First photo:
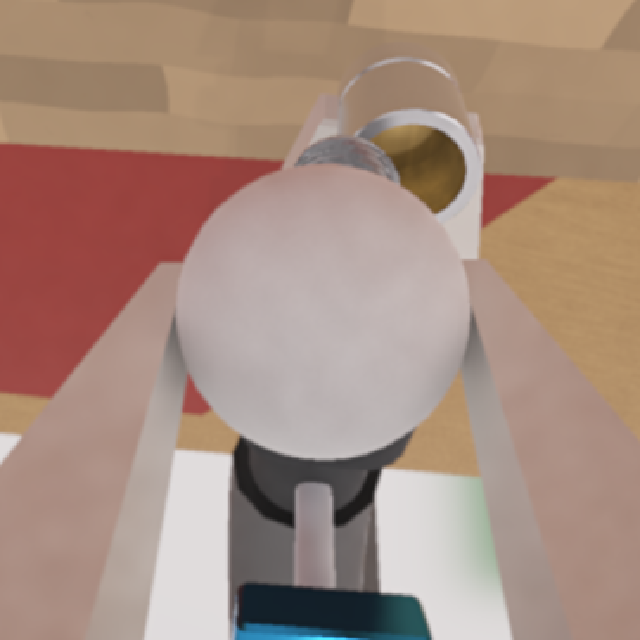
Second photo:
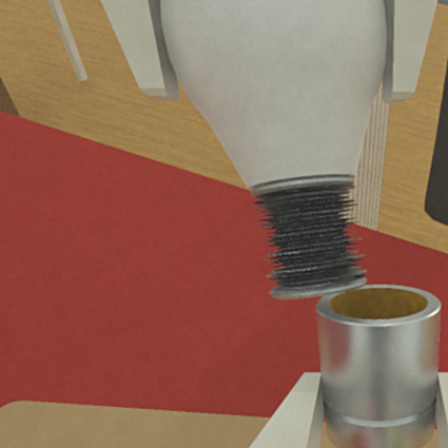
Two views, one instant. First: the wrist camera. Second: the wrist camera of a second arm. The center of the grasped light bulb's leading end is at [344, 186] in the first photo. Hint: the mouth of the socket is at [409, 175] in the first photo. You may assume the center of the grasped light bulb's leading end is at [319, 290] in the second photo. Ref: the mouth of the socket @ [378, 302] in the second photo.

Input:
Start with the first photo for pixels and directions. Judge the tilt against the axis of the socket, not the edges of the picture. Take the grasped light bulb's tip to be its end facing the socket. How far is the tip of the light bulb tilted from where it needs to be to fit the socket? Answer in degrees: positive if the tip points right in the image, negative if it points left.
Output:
+3°

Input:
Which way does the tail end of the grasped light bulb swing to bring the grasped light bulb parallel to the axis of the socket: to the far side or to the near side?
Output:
far side

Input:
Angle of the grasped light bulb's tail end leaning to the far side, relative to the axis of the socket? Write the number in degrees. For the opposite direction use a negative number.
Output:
-11

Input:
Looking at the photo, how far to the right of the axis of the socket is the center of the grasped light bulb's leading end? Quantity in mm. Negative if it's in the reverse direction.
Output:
-15.3

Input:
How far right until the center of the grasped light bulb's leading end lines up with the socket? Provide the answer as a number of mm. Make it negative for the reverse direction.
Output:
15.3
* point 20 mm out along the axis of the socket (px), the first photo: [417, 224]
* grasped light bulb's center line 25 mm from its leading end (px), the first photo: [336, 231]
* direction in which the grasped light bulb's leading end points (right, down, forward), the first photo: [0.10, -0.45, 0.88]
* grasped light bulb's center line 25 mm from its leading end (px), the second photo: [303, 187]
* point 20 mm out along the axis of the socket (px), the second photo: [377, 224]
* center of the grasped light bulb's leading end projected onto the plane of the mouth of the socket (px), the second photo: [320, 306]
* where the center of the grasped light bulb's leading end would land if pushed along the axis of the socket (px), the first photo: [343, 176]

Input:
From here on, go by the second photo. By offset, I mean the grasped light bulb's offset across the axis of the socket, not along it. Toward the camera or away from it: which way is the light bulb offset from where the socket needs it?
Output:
Toward
